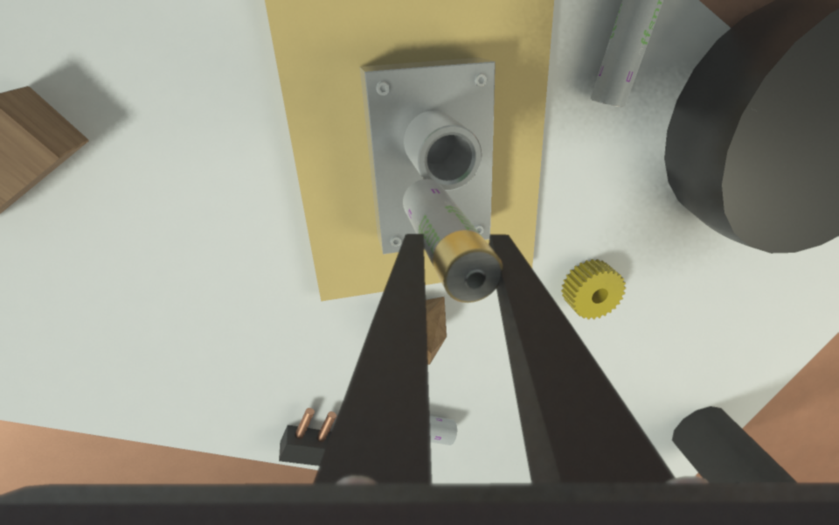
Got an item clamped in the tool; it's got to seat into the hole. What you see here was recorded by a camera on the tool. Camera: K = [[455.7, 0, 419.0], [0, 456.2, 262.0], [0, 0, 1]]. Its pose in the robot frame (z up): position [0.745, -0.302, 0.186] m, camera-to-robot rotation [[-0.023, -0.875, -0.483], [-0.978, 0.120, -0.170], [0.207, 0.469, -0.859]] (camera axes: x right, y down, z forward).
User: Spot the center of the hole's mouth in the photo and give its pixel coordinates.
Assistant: (450, 159)

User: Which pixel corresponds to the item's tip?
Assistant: (424, 200)

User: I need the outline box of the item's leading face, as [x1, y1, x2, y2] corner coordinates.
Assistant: [402, 178, 445, 220]

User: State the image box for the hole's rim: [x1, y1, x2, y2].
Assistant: [427, 135, 472, 181]

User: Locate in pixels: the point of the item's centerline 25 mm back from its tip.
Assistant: (445, 232)

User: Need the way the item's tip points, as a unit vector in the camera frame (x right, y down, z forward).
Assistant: [-0.22, -0.47, 0.86]

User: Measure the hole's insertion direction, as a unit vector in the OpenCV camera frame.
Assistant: [-0.21, -0.47, 0.86]

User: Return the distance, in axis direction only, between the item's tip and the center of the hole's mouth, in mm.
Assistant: 2

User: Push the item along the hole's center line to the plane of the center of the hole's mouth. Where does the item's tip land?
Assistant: (422, 197)

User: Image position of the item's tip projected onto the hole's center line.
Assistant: (452, 161)

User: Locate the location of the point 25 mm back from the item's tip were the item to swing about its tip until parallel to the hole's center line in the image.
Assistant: (444, 232)

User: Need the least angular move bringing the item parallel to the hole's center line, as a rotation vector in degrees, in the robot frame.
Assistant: [-1, 0, 0]

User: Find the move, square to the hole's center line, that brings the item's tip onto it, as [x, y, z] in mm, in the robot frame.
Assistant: [11.9, -9.2, 0.0]

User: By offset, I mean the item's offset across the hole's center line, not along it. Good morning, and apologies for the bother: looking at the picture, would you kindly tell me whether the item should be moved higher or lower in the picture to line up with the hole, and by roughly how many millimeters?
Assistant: Higher, by 12 mm

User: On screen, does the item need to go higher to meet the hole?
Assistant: Yes

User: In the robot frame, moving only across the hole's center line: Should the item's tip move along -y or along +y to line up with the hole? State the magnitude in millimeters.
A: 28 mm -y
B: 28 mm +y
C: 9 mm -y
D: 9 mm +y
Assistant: C

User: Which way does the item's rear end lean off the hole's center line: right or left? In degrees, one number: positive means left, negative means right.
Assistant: -1
